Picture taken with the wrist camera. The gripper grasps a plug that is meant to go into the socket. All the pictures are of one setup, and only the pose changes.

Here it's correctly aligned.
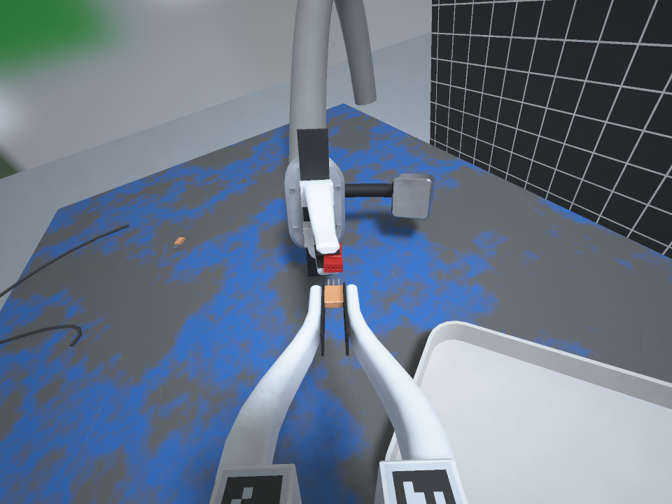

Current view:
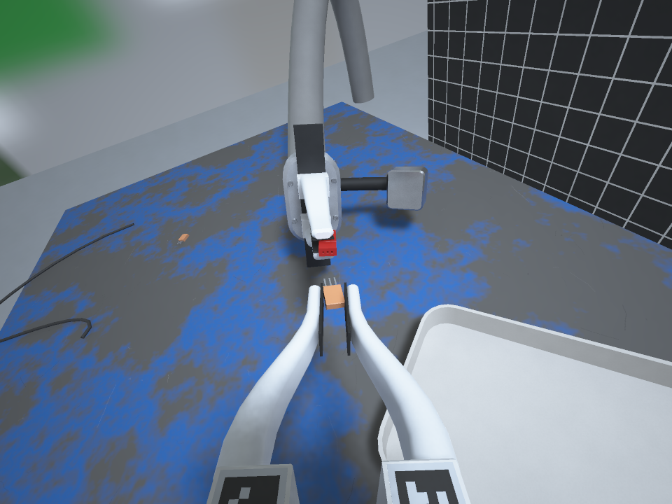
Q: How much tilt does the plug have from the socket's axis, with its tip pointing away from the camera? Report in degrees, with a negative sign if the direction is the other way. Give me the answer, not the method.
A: -5
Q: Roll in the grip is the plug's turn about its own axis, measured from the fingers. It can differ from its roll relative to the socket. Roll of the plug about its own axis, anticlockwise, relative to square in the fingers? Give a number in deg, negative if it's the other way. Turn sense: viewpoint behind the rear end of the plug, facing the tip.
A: 0
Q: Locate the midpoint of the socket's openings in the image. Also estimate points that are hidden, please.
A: (327, 252)

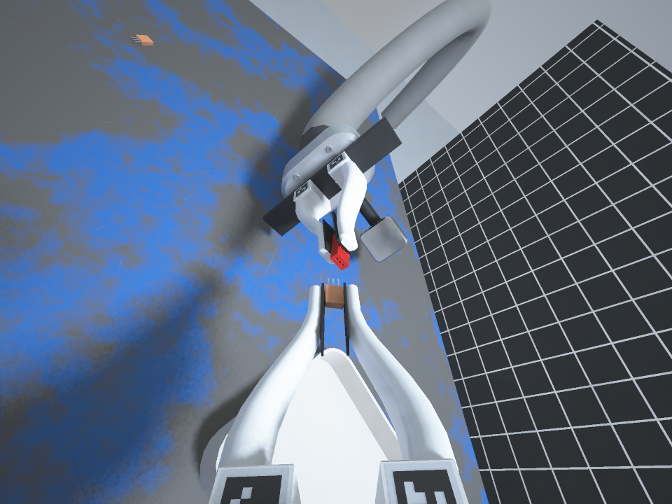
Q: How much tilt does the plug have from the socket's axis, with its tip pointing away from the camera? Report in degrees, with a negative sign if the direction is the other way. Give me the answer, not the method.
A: 1
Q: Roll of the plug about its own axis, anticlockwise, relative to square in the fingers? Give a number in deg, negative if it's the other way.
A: -12
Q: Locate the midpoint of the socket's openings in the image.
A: (339, 262)

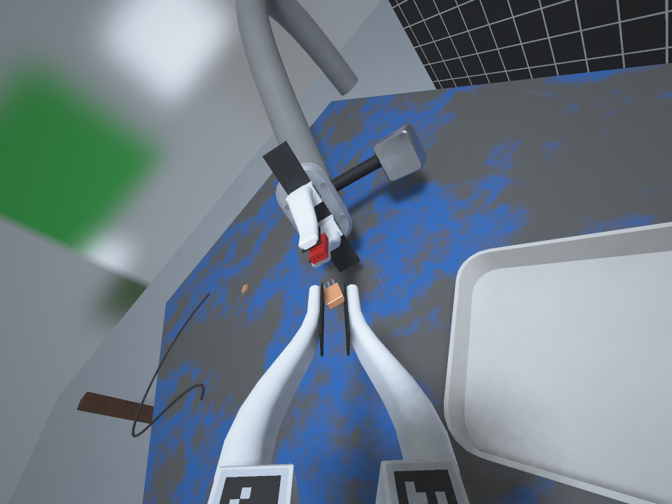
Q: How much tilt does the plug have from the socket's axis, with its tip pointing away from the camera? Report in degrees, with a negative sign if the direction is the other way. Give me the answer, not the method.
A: 7
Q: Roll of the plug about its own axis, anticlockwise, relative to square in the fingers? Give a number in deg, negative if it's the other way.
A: 26
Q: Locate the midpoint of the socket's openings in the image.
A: (318, 257)

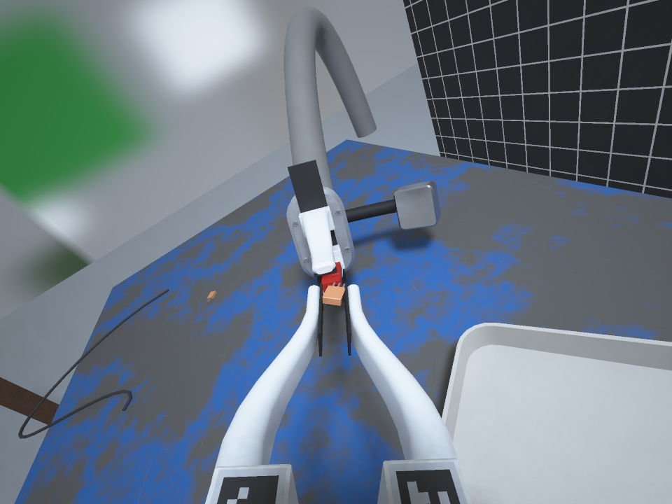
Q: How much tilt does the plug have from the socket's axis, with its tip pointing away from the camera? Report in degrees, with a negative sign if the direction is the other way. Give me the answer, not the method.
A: 4
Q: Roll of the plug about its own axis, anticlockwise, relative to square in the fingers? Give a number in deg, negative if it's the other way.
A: -4
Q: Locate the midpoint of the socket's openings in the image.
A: (331, 286)

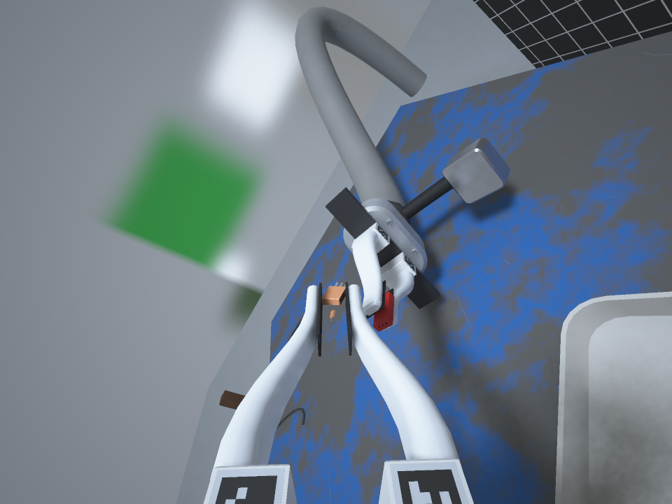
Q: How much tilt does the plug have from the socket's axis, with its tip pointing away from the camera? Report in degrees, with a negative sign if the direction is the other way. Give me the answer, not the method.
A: 10
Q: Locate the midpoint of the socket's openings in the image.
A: (382, 325)

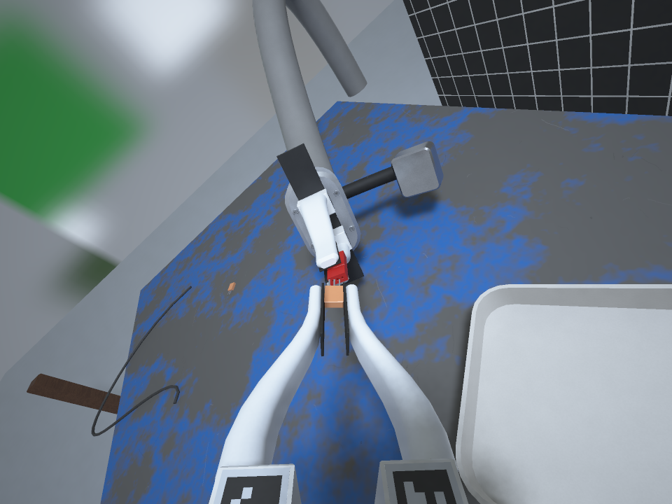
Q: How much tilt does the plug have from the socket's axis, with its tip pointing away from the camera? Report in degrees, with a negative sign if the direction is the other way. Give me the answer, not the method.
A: 0
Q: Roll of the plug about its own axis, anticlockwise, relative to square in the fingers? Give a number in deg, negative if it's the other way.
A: 0
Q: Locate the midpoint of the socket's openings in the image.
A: (337, 279)

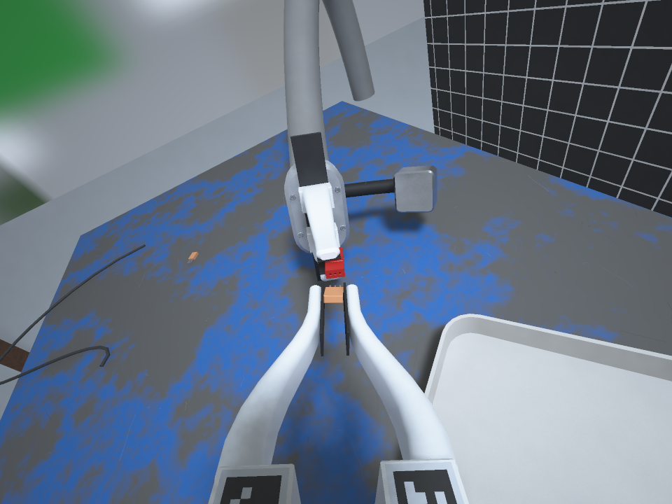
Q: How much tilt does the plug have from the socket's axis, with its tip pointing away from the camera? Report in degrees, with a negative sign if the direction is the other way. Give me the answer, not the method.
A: 19
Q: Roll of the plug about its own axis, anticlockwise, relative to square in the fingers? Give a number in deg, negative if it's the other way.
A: -1
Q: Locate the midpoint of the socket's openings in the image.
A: (335, 273)
